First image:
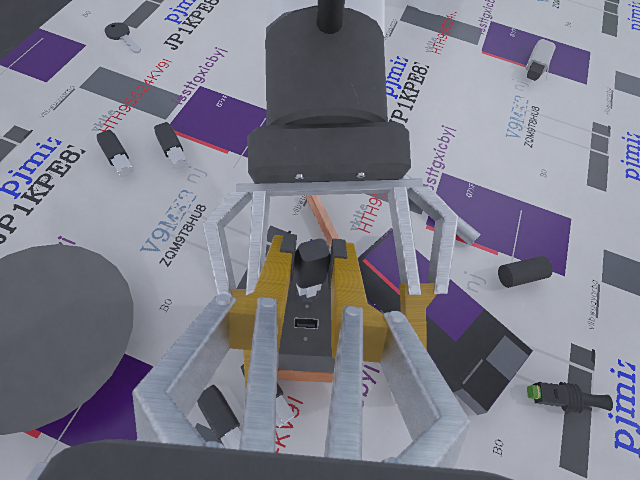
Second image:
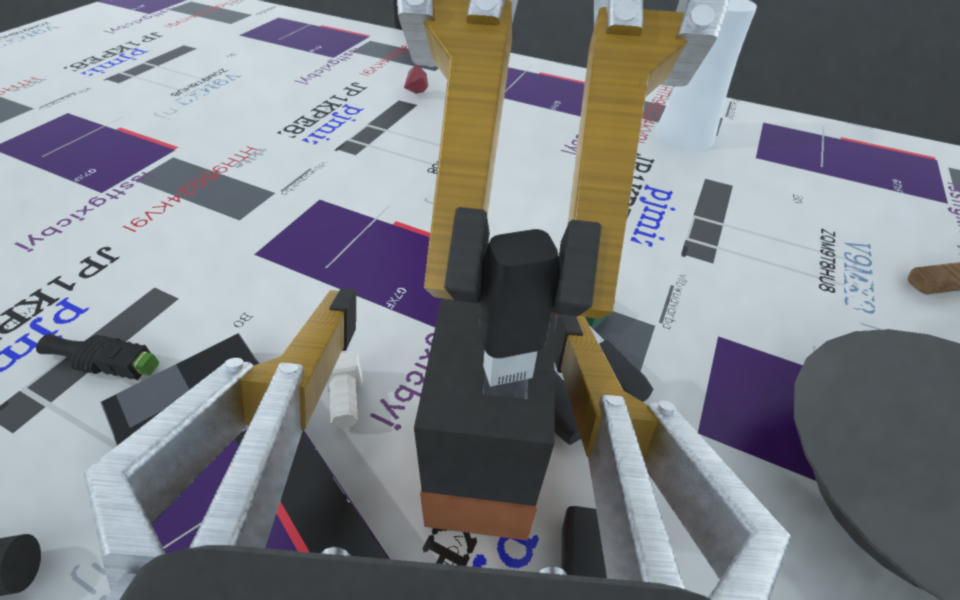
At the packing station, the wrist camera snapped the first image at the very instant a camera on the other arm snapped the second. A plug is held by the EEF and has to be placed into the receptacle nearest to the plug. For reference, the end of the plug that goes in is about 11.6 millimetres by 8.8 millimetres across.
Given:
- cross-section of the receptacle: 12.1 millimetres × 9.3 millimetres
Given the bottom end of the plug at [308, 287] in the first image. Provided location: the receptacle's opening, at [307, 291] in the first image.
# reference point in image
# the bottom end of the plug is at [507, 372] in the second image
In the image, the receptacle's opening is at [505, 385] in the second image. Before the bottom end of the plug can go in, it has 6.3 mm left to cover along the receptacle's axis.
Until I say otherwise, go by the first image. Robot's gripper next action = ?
Turn the plug 21° clockwise, as seen from its tail end. Then slide it straight in.
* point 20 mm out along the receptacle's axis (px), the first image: [309, 277]
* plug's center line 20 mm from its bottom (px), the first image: [310, 272]
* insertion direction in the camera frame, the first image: [-0.08, 0.47, 0.88]
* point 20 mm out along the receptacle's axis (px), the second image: [511, 340]
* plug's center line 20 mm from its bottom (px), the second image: [513, 324]
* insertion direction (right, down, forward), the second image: [-0.01, 0.68, 0.74]
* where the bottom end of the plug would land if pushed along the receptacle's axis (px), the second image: [505, 385]
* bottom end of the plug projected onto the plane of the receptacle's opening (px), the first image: [307, 291]
